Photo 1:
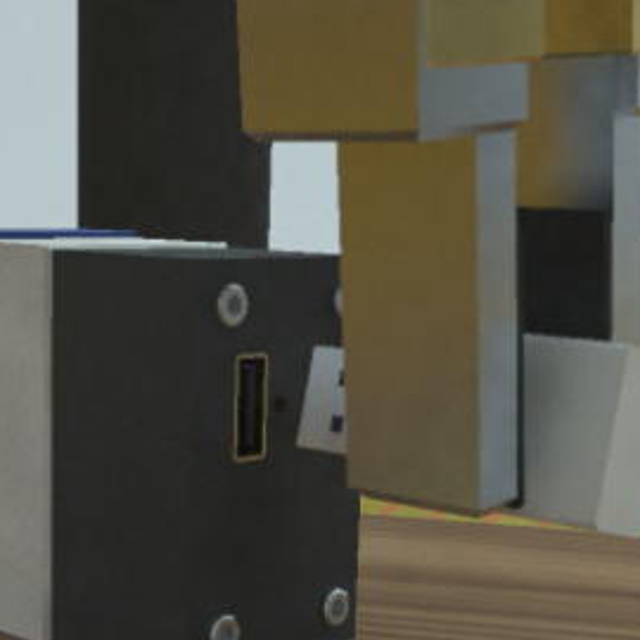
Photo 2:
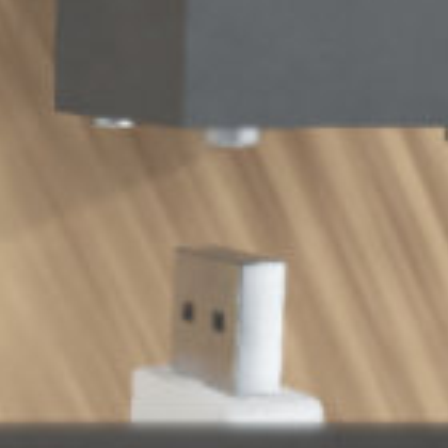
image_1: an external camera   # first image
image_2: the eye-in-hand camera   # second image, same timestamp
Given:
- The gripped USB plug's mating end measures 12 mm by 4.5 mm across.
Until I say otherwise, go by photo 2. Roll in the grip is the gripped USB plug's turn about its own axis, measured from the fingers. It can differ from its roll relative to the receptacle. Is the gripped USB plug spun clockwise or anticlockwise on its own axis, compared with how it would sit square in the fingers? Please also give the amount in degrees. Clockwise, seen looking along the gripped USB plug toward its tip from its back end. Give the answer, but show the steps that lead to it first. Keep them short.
Across its tip, its midline runs from (205, 254) to (249, 252)
Square in the fingers, that would run from (202, 253) to (252, 253)
So it's rolled about 19° clockwise
Answer: clockwise, 19 degrees
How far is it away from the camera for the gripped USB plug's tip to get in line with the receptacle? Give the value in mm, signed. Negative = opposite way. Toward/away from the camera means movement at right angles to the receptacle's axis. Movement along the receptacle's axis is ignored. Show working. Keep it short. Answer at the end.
Photo 2: tip at (227, 253), receptacle at (236, 121)
Photo 1: tip at (316, 399), receptacle at (250, 407)
Let g be the gap along the axis, d the offset away from photo 2's camera, and s the offset to the right in photo 2
s ≈ -0.4 mm
In photo 2 it looks 11.8 mm out along the axis: 1.0 g - 0.03 d = 11.8
In photo 1 it looks -2.1 mm across the axis (down is positive): 0.88 d - 0.48 s = -2.1
Solving: g = 11.7 mm, d = -2.6 mm
Answer: 2.6
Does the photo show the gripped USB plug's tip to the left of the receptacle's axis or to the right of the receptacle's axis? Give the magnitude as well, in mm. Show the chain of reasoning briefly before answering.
Tip at (227, 253), receptacle at (236, 121)
Gap along the axis ≈ 11.7 mm
Pushed straight in, it lands at (232, 122)
Its miss has a component of 4.0 px to the left
Scale that way ≈ 11.41 px/mm
Offset = 4.0 / 11.41 = 0.4 mm
Answer: left, 0.4 mm
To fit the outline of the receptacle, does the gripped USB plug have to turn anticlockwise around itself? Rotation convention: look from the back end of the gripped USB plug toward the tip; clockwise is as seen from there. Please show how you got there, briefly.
Across its tip, its midline runs from (205, 254) to (249, 252)
Matched to the receptacle, that would run from (203, 253) to (251, 252)
So it's rolled about 13° clockwise
Answer: yes
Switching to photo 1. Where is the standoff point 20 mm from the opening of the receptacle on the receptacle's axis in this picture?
(376, 426)
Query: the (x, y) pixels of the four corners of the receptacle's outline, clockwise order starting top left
(238, 358), (265, 356), (262, 454), (235, 458)
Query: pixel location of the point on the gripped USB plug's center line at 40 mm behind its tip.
(613, 440)
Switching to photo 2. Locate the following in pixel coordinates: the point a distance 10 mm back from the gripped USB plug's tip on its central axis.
(223, 361)
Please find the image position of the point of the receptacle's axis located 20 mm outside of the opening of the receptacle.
(227, 338)
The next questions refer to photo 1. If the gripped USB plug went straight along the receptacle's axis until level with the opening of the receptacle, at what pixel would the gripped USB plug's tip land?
(244, 389)
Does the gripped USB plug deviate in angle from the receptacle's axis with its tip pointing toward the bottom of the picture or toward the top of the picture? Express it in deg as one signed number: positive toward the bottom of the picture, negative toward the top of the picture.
0
